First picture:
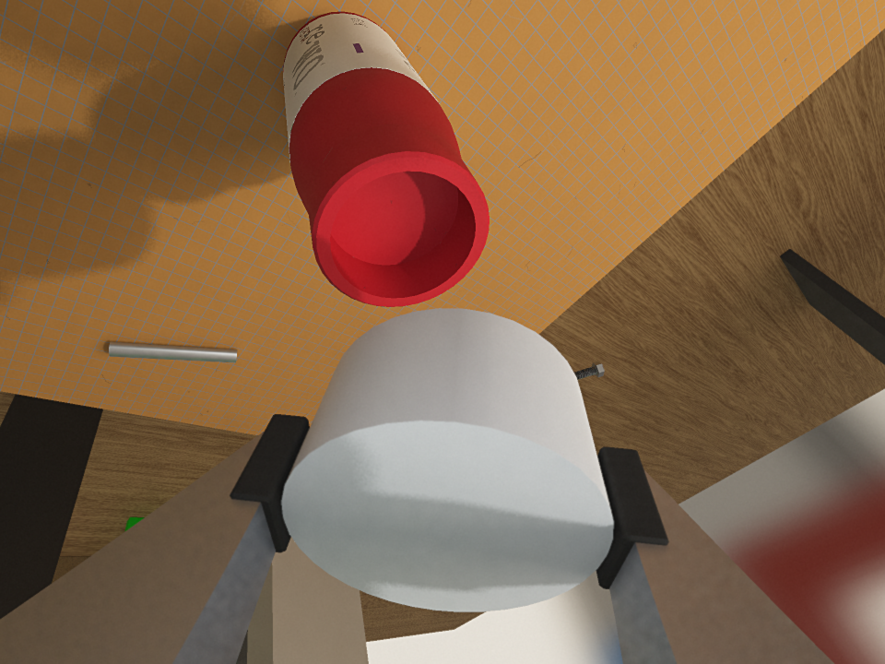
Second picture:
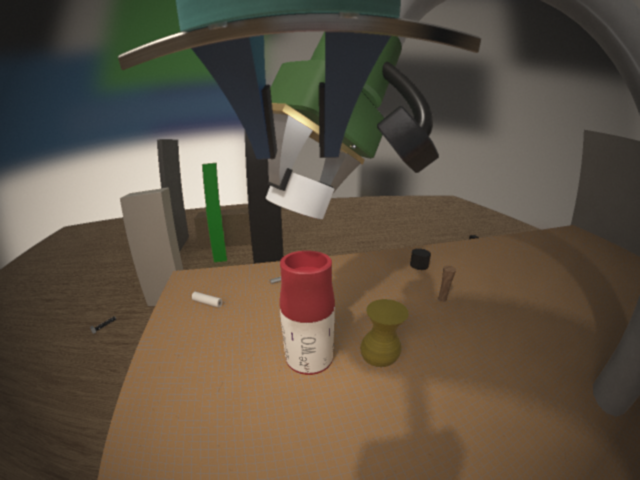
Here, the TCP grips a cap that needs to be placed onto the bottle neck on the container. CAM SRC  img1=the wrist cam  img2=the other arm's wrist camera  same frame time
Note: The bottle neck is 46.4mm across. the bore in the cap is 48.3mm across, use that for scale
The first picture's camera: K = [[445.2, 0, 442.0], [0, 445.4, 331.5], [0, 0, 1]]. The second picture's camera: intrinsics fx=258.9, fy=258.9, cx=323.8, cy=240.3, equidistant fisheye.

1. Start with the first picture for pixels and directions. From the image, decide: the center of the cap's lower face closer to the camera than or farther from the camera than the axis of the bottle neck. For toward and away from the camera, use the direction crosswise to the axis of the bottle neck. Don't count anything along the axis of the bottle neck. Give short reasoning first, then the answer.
The first picture: leading end at (453, 412), bottle neck at (405, 241)
The second picture: leading end at (294, 208), bottle neck at (306, 260)
Let g be the gap along the axis, d the offset away from the first picture's camera, and s the offset to the right in the first picture
s ≈ -2.8 mm
In the first picture it looks 36.0 mm out along the axis: 0.59 g + 0.81 d + 0.02 s = 36.0
In the second picture it looks 44.6 mm out along the axis: 0.9 g + 0.19 d - 0.39 s = 44.6
Solving: g = 46.0 mm, d = 11.0 mm
So: Farther

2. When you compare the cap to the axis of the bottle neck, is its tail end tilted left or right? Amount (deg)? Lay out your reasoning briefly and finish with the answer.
Leading end at (453, 412)
20 mm back along its center line: (446, 496)
If it were straight, that would be at (485, 504)
The difference has a component of 33.0 px left
At about 5.74 px/mm, that's 33.0 / 5.74 = 5.7 mm
Its tail end leans asin(5.7 / 20) = 17° that way, so its leading end points right
So: Left, 17 degrees

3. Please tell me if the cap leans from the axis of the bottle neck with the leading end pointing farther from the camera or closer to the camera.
Farther
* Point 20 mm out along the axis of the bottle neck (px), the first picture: (424, 291)
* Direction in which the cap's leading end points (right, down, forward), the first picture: [0.08, -0.57, 0.82]
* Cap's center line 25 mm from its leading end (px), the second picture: (304, 180)
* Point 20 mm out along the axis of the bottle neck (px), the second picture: (305, 239)
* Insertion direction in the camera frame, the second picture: [-0.01, 0.93, 0.37]
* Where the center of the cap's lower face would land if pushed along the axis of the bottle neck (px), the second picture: (296, 257)
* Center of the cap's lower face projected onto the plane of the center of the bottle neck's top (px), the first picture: (407, 276)

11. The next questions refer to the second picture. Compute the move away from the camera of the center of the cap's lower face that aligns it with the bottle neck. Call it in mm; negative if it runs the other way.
-7.5

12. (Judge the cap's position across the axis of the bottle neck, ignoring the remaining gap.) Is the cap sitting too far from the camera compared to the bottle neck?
Yes
